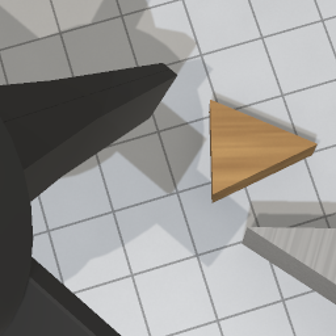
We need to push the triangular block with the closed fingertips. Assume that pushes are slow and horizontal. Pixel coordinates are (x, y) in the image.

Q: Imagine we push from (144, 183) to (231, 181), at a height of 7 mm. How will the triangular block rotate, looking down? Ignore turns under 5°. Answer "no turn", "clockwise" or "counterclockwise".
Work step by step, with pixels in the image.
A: In the image, it goes mostly right.
The center of mass is at (245, 151).
The push's line passes below the center of mass.
Pushing right, below the center of mass, turns it counterclockwise.
Answer: counterclockwise
